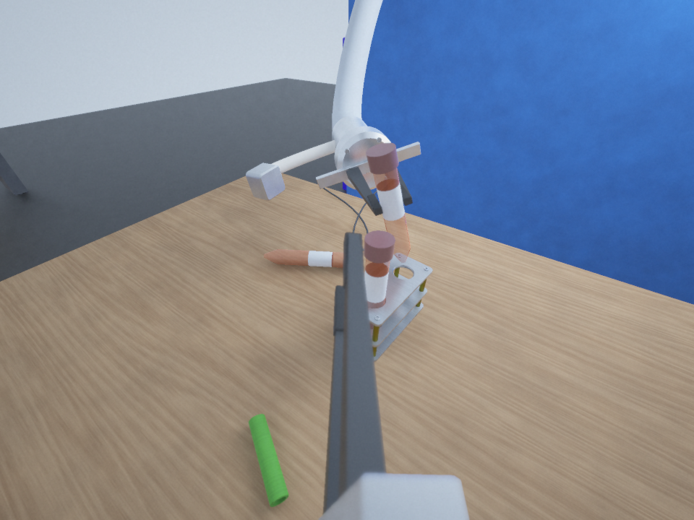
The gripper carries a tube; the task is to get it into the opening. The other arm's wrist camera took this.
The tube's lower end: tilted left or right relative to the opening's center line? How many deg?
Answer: 15° right

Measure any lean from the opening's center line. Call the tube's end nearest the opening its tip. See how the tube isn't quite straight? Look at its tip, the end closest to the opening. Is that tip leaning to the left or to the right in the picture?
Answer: Right

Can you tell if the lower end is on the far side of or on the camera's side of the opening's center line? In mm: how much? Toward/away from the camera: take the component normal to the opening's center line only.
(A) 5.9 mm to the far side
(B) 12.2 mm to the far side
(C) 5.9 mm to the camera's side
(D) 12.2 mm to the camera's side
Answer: B

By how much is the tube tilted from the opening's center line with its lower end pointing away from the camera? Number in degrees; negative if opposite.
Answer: +7

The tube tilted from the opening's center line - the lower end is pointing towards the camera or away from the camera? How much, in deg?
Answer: 7° away

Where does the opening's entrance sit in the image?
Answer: (403, 272)

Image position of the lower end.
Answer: (403, 261)

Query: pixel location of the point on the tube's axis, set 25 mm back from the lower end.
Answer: (399, 241)

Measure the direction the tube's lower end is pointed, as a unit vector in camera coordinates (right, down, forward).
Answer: [0.27, 0.72, 0.64]

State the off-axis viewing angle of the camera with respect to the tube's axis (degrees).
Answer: 47

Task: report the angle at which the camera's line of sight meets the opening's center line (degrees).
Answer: 49

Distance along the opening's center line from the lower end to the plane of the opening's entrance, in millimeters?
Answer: 3.1 mm

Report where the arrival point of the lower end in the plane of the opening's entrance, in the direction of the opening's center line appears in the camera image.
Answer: (402, 263)

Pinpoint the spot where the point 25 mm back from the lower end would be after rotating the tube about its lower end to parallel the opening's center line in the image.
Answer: (406, 240)
